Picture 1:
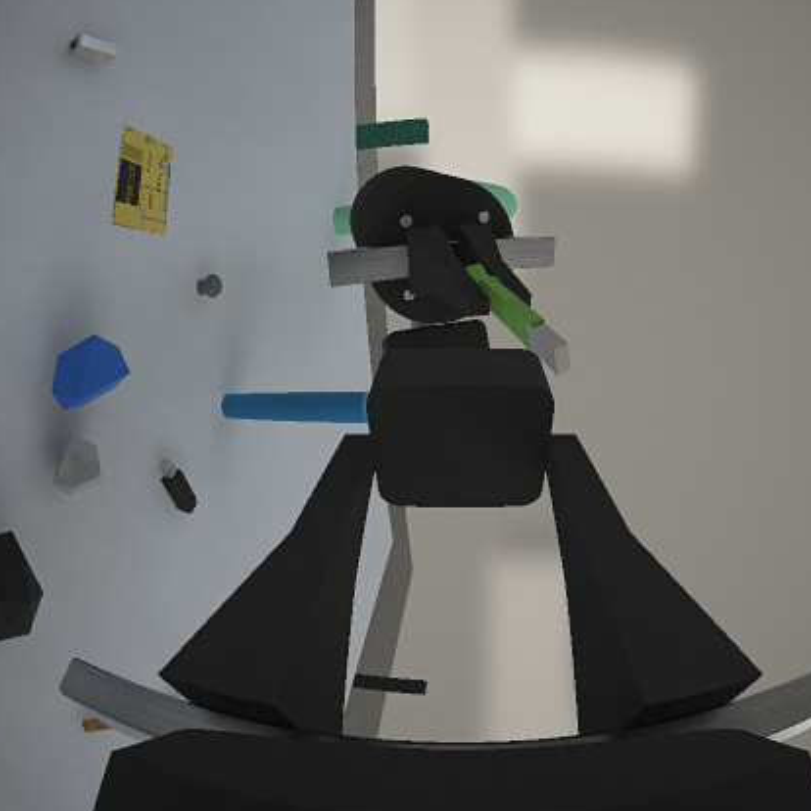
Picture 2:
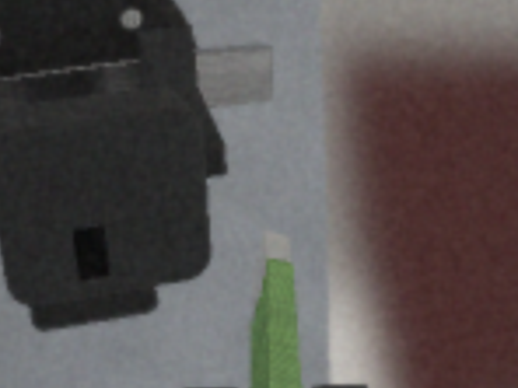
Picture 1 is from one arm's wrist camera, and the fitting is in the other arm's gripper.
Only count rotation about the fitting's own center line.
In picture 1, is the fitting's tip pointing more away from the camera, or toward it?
Toward
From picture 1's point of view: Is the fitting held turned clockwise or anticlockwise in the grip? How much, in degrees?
15 degrees anticlockwise
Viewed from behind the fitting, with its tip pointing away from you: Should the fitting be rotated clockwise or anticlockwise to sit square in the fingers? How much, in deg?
15 degrees anticlockwise
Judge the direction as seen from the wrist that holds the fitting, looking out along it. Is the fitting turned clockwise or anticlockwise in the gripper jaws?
Clockwise
